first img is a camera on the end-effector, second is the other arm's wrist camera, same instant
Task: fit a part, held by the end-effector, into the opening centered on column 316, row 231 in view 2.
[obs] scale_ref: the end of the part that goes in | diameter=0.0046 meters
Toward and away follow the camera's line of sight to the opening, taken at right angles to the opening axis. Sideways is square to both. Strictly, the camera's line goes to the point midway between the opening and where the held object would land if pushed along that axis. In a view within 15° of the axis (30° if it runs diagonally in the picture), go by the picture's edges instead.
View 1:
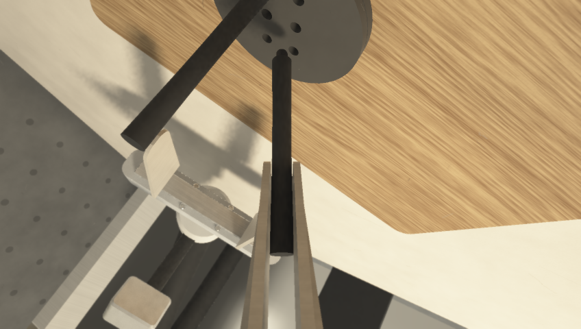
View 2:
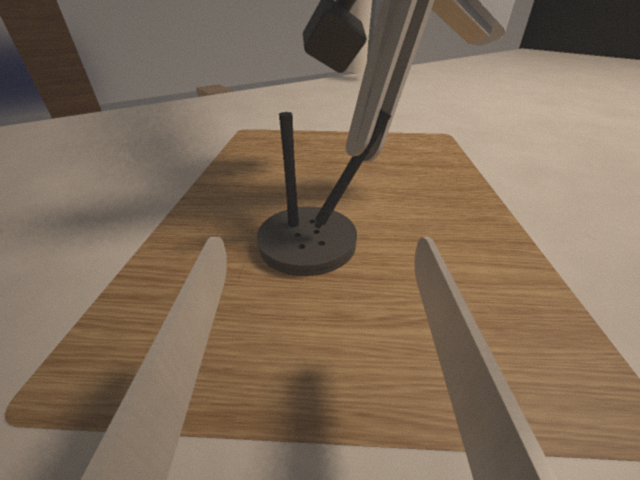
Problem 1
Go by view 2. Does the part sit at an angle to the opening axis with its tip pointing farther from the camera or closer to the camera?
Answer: Closer
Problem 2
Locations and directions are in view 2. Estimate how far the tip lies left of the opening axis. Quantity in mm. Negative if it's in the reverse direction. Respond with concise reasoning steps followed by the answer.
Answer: Tip at (316, 226), opening at (316, 231)
Gap along the axis ≈ 8.5 mm
Pushed straight in, it lands at (317, 237)
Its miss has a component of 0.6 px right
Scale that way ≈ 1.5 px/mm
Offset = 0.6 / 1.5 = 0.4 mm
So: -0.4
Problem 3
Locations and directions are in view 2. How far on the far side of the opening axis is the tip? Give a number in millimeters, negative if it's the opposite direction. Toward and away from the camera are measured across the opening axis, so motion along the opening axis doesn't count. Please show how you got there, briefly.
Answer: View 2: tip at (316, 226), opening at (316, 231)
View 1: tip at (281, 52), opening at (295, 27)
Let g be the gap along the axis, d the offset away from view 2's camera, and s the offset to the right in view 2
s ≈ 0.4 mm
In view 2 it looks 3.2 mm out along the axis: 0.81 g + 0.58 d = 3.2
In view 1 it looks 10.5 mm out along the axis: 0.76 g - 0.64 d - 0.1 s = 10.5
Solving: g = 8.5 mm, d = -6.4 mm
So: -6.4
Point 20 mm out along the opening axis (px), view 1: (269, 62)
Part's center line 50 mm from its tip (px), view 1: (281, 168)
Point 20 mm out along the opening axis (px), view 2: (315, 206)
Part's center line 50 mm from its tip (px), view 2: (357, 158)
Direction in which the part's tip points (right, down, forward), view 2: [-0.48, 0.76, 0.43]
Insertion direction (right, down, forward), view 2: [-0.01, 0.80, 0.60]
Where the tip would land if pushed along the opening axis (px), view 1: (292, 38)
